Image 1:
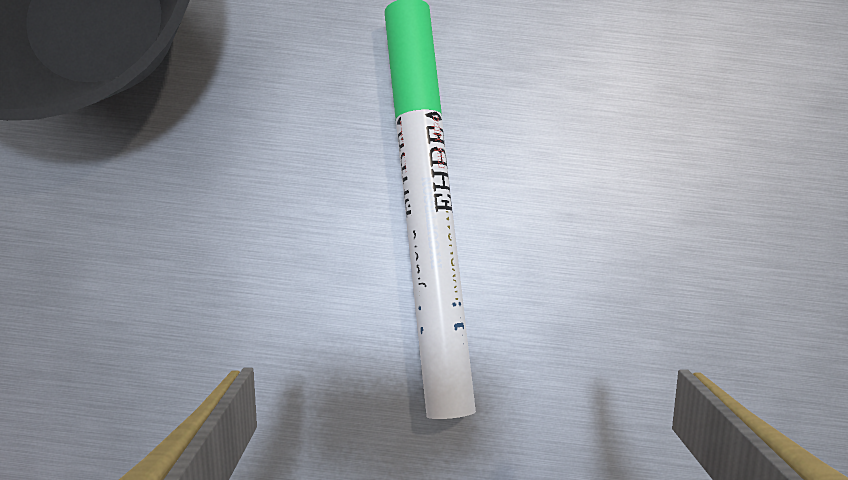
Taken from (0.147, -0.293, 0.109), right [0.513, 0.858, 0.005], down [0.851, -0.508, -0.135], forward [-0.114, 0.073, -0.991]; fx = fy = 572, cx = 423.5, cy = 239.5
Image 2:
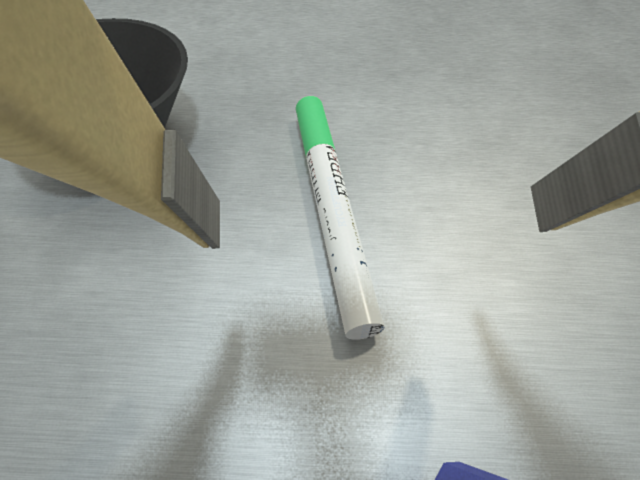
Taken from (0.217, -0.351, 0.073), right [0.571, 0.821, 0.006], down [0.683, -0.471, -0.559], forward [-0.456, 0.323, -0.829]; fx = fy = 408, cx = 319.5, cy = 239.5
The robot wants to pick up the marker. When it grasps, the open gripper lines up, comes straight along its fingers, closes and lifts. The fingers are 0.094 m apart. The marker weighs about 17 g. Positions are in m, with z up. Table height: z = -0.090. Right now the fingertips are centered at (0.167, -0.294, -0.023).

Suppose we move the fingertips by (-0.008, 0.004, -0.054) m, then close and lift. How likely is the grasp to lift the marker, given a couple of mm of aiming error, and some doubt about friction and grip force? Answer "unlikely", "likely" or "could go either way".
could go either way

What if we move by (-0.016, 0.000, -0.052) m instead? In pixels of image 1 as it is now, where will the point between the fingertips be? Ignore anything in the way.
(427, 331)

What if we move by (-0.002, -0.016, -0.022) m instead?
(403, 411)

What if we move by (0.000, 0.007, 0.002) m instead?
(491, 383)

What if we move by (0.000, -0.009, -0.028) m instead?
(429, 401)
